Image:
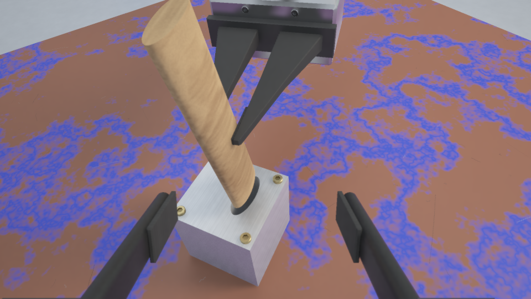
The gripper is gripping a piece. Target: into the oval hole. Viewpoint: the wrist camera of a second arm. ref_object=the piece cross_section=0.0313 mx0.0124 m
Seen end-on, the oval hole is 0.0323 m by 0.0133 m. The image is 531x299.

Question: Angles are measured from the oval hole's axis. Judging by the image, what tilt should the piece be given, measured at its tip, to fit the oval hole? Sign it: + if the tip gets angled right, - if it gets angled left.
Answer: -8°
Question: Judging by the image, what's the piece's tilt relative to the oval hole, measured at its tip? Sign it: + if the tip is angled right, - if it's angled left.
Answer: 8°
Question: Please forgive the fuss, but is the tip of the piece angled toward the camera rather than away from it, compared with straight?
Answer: No
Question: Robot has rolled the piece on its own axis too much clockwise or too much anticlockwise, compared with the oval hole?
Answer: anticlockwise
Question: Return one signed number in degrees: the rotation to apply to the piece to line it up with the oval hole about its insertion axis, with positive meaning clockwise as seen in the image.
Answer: 10
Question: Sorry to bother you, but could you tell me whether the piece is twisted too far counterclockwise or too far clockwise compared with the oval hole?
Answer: Counterclockwise
